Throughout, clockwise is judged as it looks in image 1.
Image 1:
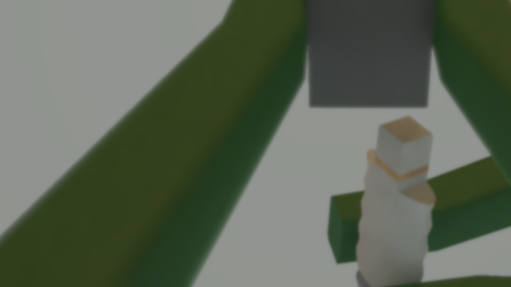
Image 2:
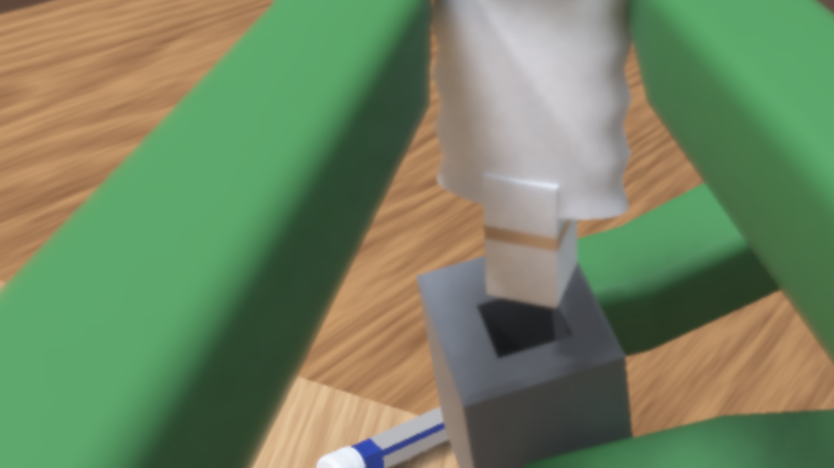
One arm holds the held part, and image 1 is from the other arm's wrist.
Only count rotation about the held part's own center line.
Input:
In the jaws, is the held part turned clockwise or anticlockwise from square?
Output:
anticlockwise
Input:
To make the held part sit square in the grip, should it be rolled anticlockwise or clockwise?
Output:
clockwise
